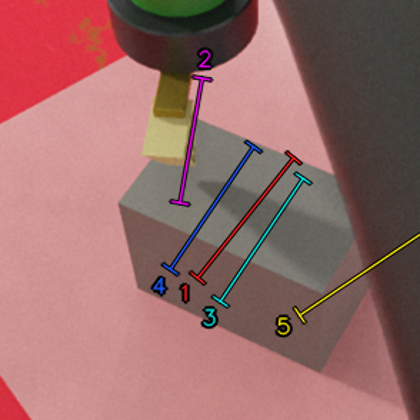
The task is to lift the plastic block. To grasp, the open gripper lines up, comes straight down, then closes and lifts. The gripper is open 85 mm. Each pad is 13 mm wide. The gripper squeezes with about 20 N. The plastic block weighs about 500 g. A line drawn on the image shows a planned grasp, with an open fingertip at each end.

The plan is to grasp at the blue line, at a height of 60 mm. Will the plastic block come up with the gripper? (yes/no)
yes
